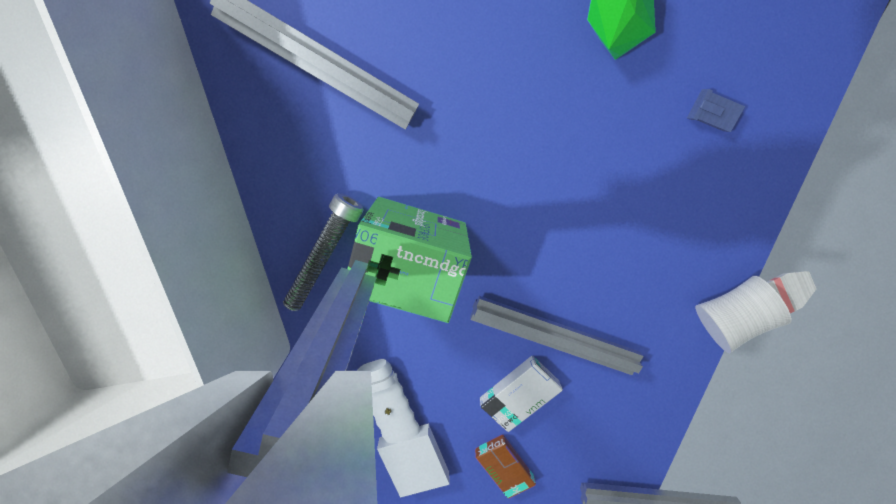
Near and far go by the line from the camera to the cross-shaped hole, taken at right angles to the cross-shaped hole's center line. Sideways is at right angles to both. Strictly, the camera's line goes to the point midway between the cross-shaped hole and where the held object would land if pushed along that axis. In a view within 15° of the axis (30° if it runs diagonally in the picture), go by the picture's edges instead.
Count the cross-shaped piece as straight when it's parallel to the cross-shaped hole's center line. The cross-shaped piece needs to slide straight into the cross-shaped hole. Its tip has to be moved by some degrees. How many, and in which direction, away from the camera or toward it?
3 degrees, toward the camera.
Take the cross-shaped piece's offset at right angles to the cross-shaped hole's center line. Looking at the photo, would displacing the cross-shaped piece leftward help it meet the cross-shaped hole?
No
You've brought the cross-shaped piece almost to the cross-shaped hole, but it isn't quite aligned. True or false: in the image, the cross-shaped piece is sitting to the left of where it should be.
True
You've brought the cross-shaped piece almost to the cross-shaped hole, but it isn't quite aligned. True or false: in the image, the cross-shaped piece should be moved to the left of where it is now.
False
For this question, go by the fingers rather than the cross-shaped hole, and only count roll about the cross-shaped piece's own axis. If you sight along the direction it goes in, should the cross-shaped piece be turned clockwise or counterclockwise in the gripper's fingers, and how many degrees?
Counterclockwise, 17 degrees
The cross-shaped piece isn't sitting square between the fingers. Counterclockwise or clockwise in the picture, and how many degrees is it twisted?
Clockwise, 17°
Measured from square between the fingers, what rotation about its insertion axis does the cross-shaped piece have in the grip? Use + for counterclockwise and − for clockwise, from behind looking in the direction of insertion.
-17°
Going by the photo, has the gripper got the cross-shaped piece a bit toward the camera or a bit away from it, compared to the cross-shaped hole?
A bit toward the camera, 0.8 mm.
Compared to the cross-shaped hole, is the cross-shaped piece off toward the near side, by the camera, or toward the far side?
Toward the near side, 0.8 mm.
